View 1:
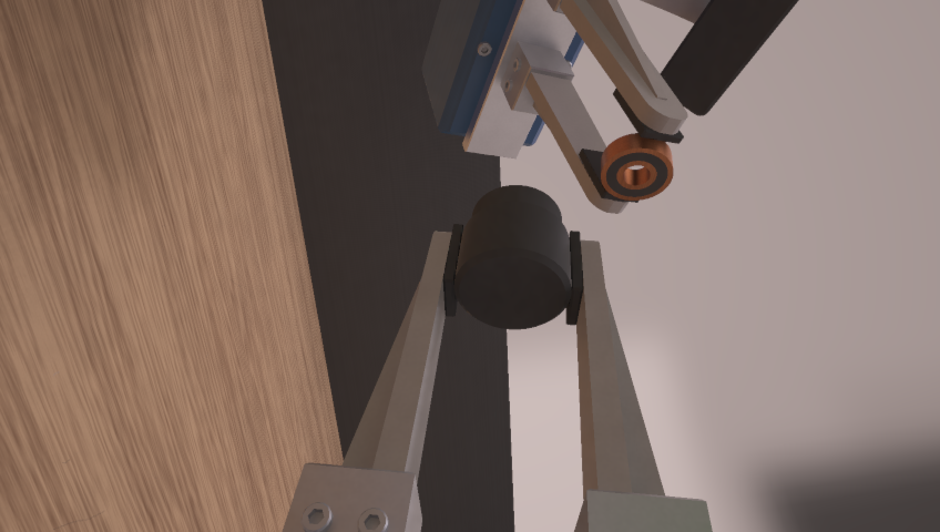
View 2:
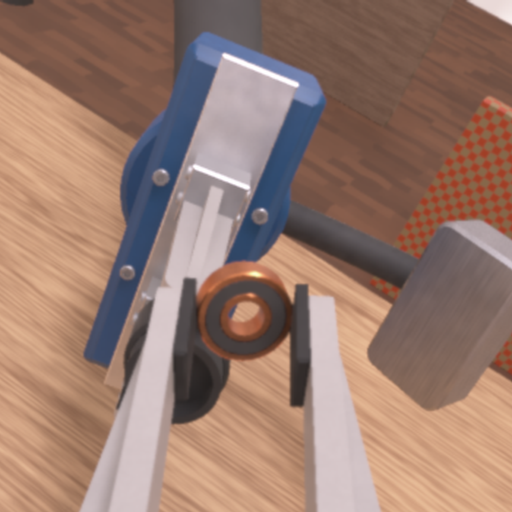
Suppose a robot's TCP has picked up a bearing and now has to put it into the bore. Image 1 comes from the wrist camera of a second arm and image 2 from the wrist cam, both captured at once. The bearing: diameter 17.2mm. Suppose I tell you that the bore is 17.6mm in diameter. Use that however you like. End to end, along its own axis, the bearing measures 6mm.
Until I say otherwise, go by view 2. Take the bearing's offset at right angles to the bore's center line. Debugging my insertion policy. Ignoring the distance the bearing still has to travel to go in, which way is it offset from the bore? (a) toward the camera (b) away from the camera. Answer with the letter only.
a
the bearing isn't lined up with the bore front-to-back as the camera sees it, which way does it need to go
back, away from the camera
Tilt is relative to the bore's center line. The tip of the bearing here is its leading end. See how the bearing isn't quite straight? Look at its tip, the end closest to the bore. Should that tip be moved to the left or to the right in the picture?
Right
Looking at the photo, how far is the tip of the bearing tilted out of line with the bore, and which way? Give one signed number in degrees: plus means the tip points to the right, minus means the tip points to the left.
-8°
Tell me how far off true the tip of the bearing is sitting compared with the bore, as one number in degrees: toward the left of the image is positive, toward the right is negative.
8°
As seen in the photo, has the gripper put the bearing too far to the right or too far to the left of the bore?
It has put it too far to the right.
